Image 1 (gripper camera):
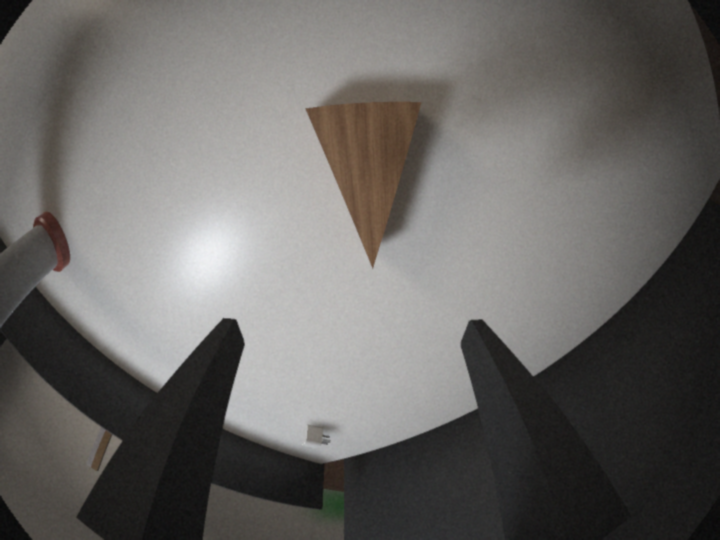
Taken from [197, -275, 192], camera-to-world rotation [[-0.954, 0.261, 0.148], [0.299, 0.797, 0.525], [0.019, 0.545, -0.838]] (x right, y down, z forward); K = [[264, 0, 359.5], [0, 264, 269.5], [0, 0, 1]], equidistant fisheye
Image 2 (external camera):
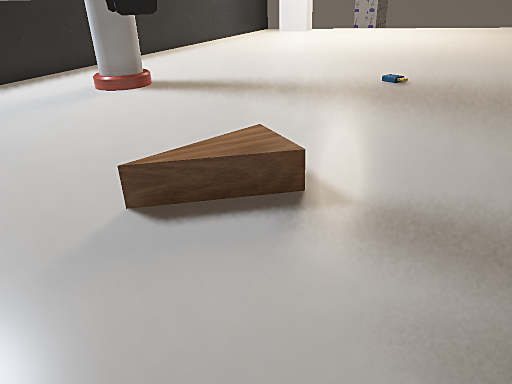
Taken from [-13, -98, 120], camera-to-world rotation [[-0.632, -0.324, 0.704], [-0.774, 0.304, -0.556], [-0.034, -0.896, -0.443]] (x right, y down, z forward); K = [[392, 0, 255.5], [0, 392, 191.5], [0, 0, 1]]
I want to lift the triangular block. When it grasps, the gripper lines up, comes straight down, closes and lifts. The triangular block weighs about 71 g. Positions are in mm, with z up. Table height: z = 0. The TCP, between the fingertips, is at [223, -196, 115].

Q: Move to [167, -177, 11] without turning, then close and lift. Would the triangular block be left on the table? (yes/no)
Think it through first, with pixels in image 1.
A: Open fingertips: [366, 231] and [487, 236]
Their height above the table: 11 mm
Way in: a finger hits the triangular block at [361, 241].
Answer: yes

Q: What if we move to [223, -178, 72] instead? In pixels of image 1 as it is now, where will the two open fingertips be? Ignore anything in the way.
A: [279, 300] and [444, 300]

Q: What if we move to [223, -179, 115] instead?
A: [260, 354] and [465, 353]
